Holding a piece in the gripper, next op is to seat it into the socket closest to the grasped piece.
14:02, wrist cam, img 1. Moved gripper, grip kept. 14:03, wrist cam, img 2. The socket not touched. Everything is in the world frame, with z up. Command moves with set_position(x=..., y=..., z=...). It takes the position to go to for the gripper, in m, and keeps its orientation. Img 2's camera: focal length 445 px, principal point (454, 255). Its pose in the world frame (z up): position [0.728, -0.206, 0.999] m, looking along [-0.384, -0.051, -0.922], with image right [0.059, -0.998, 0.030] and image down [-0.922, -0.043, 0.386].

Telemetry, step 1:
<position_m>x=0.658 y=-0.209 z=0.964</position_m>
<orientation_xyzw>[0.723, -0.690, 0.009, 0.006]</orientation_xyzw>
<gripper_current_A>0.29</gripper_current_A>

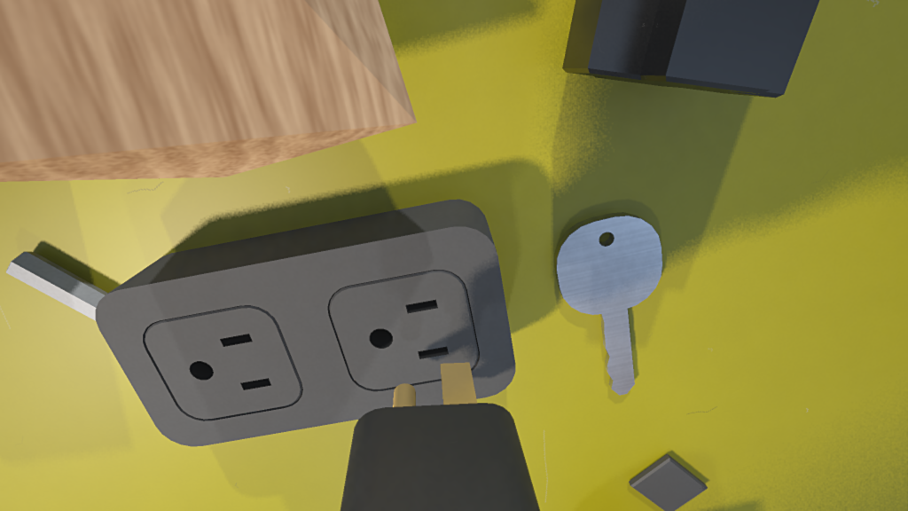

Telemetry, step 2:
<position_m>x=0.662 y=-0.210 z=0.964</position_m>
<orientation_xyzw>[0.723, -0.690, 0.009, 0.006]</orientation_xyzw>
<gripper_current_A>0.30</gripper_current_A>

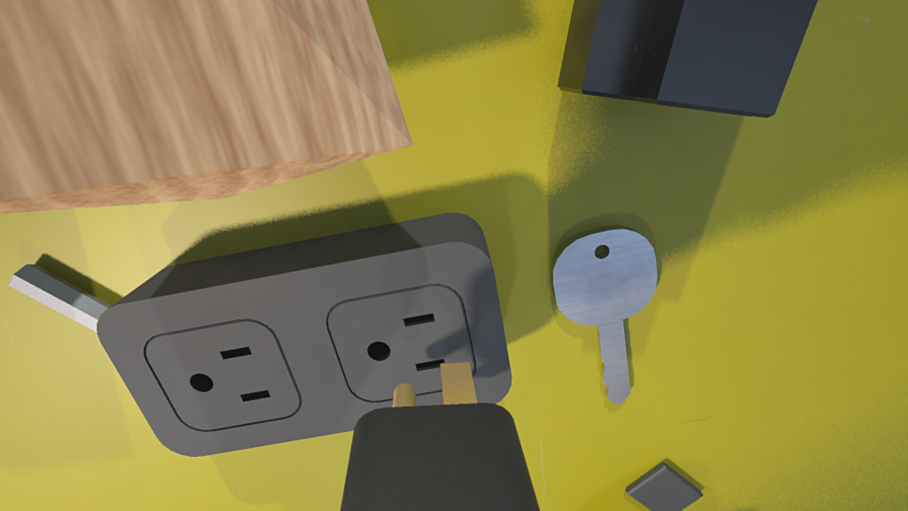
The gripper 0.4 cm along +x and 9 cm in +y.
set_position(x=0.666, y=-0.120, z=0.964)
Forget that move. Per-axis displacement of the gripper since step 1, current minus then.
x=0.004 y=-0.001 z=0.000
